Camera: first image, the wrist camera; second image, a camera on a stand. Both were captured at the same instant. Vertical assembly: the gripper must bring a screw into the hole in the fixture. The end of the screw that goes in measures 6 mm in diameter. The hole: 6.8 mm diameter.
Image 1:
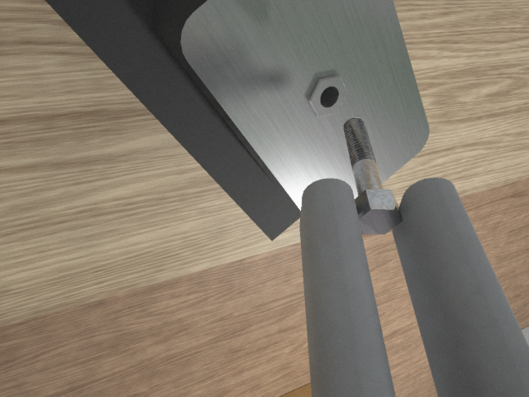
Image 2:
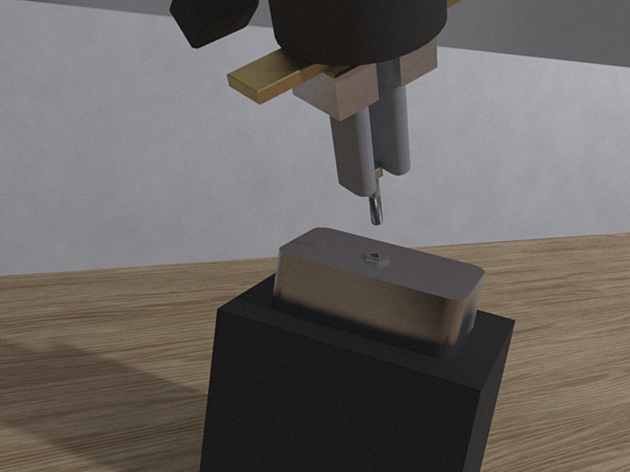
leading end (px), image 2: (377, 222)
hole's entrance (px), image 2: (376, 255)
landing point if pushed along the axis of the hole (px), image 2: (371, 256)
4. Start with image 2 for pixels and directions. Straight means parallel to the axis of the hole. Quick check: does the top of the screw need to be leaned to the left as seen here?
No.
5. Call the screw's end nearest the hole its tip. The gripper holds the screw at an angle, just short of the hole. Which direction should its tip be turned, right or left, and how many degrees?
Left, 11 degrees
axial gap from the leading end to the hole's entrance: 18 mm
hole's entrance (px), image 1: (329, 97)
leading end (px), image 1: (353, 125)
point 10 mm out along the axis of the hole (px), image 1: (348, 108)
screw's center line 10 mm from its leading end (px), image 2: (375, 206)
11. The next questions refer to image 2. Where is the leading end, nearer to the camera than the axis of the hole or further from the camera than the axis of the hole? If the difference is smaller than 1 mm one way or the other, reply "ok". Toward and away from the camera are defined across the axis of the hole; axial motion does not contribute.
nearer
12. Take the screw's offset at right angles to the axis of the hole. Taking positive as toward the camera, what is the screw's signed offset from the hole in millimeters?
+3 mm
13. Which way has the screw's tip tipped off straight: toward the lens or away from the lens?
Away from the lens, by 26°.
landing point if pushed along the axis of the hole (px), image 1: (317, 101)
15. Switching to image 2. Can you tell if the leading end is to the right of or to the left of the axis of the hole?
left
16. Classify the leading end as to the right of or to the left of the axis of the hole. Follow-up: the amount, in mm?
3 mm left
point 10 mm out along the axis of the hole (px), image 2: (379, 237)
